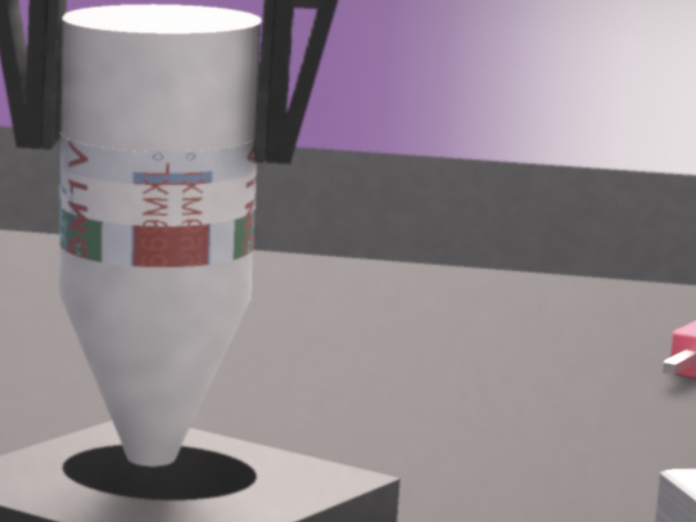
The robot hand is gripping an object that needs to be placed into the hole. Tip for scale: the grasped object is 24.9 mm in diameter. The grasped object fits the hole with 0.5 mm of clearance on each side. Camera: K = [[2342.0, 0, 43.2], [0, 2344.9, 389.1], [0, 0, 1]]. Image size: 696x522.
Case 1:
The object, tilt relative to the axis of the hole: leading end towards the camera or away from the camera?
away

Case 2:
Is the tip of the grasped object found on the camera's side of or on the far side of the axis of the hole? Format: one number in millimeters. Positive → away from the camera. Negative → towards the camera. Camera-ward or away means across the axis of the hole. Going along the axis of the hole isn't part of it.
1.3

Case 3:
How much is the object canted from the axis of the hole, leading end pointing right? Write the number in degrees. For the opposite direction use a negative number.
1

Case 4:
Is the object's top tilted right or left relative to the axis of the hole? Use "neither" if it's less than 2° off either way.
neither

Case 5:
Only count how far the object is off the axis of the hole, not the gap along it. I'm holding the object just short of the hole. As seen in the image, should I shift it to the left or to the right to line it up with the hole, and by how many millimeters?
To the right, 1.2 mm

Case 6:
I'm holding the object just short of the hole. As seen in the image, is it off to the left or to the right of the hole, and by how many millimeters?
To the left, 1.2 mm

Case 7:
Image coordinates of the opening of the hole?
(159,470)

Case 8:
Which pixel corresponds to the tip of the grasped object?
(151,458)

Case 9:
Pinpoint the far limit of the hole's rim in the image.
(160,443)

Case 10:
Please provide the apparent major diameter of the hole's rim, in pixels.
195 px

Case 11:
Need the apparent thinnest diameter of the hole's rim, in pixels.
56 px

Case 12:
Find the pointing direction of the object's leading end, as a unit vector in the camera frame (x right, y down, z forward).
[-0.01, 0.96, 0.29]

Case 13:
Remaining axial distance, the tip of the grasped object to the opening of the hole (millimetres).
1.3 mm

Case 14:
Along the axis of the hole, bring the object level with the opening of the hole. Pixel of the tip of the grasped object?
(150,467)

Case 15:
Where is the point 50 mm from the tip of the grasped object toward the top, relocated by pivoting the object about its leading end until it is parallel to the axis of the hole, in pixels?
(168,80)
